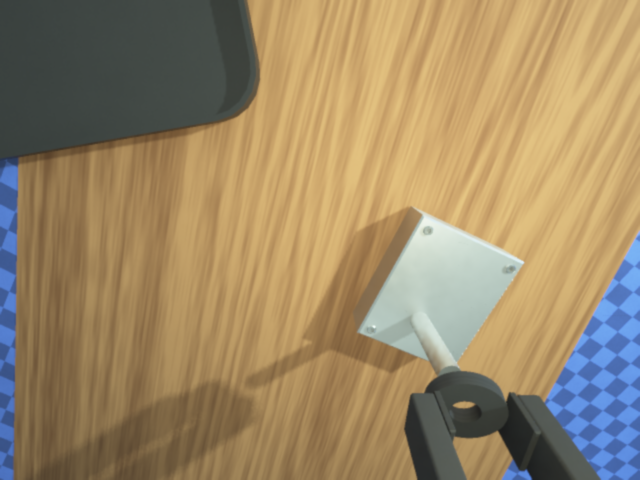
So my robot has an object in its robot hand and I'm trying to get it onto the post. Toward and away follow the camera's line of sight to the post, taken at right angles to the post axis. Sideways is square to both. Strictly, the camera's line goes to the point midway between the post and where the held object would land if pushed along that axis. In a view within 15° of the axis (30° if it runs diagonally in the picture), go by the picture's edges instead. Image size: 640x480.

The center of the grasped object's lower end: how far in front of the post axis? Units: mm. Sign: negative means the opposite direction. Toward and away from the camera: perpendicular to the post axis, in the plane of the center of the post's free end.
-0.2

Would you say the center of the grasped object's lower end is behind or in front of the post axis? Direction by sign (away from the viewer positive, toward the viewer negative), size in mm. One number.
0.2

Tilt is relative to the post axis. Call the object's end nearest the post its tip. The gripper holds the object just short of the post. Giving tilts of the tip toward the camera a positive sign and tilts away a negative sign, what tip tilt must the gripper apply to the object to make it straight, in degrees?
-2°

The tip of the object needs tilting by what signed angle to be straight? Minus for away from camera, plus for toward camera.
-2°

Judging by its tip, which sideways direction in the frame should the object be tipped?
Left

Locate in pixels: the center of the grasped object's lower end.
(462, 398)

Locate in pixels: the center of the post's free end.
(450, 375)

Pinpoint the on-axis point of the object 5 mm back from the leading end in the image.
(465, 410)

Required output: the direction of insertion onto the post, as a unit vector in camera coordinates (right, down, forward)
[-0.01, -0.29, 0.96]

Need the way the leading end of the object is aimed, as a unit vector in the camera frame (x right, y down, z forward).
[0.18, -0.43, 0.88]

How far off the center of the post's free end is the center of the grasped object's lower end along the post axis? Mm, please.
11.6 mm

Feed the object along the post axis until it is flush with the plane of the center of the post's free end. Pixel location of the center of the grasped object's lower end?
(450, 376)

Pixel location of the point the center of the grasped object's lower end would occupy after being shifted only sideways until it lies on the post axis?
(462, 397)

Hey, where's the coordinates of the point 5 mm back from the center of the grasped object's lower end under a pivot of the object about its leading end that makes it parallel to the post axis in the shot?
(468, 408)
